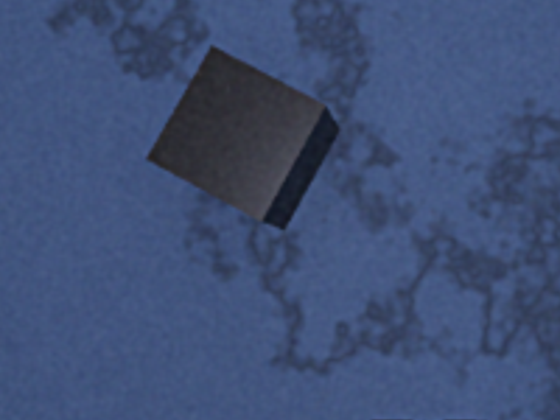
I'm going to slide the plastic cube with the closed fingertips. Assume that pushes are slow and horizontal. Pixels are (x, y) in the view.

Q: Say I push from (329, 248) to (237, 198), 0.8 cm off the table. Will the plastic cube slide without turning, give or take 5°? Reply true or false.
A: false
